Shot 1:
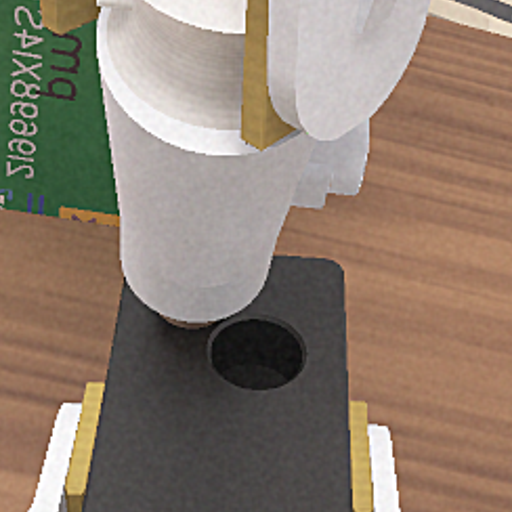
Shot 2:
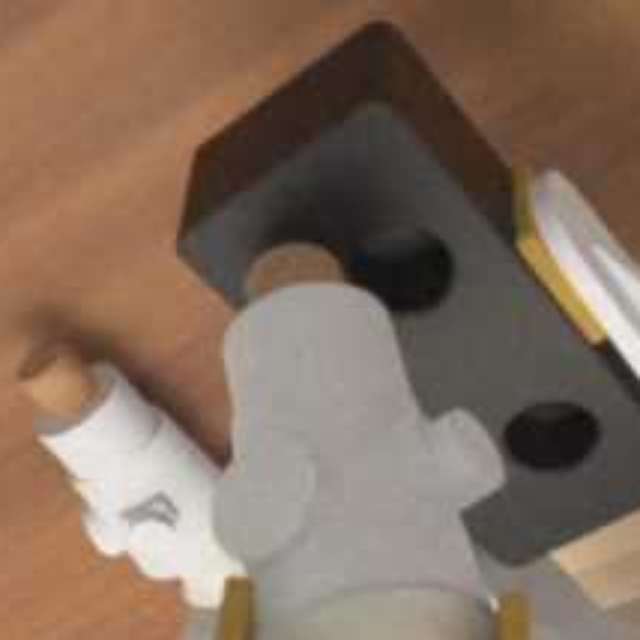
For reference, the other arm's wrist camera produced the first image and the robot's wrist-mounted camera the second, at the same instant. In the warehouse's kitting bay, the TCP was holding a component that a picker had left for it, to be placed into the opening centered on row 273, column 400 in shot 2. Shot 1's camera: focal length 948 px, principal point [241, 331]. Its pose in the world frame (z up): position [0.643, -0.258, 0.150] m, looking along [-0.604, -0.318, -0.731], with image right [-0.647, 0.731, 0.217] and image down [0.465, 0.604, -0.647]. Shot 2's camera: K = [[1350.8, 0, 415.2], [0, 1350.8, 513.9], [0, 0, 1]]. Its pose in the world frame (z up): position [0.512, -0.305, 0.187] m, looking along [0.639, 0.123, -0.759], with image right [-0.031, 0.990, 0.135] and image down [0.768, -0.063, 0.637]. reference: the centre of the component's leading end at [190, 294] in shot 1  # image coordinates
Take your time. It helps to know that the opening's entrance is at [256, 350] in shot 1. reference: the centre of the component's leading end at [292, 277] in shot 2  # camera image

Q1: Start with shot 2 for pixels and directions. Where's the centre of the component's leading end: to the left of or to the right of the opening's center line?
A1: left
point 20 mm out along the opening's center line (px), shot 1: [271, 215]

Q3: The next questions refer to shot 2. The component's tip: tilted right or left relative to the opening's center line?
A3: left

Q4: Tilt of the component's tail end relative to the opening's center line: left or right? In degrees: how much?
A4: right, 13°
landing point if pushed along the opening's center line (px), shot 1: [190, 302]
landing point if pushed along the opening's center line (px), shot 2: [293, 269]
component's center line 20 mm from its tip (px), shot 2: [330, 439]

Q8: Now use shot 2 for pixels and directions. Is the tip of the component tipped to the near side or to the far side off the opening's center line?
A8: near side

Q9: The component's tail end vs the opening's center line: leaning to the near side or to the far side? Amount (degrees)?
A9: far side, 9°
